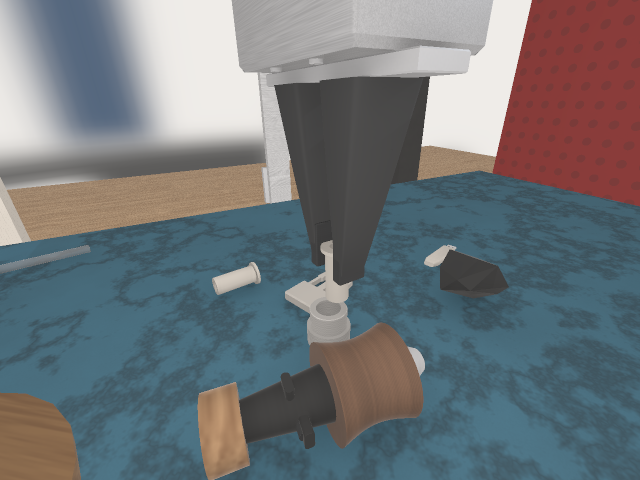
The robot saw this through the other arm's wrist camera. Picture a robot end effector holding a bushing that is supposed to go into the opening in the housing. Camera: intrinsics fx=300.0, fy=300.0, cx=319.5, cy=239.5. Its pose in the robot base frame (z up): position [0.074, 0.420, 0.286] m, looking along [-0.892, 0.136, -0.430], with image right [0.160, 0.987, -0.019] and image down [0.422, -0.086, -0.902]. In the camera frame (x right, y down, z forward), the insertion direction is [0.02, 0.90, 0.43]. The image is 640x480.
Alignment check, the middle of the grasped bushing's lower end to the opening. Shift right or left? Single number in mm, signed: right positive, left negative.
-4.9
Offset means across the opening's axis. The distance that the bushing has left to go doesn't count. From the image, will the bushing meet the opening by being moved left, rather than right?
Yes
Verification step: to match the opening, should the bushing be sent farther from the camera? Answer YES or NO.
NO
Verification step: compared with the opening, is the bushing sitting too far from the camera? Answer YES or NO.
YES
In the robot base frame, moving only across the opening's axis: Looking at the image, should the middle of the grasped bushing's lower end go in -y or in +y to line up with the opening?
-y
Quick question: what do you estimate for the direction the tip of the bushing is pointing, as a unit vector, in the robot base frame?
[0.00, 0.00, -1.00]
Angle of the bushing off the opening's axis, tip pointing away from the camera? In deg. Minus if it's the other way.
0
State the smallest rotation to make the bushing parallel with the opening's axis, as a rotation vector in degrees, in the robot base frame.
[0, 0, 0]
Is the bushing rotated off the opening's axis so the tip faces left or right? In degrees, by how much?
0°
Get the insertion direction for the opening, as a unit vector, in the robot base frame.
[0.00, 0.00, -1.00]
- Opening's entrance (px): (328, 307)
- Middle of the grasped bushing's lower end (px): (336, 295)
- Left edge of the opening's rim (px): (315, 307)
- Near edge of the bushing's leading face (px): (337, 302)
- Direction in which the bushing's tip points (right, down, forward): [0.02, 0.90, 0.43]
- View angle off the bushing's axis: 54°
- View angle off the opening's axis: 52°
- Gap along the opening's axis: 5.9 mm
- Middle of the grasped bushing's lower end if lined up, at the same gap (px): (328, 299)
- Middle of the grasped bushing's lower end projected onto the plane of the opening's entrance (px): (336, 304)
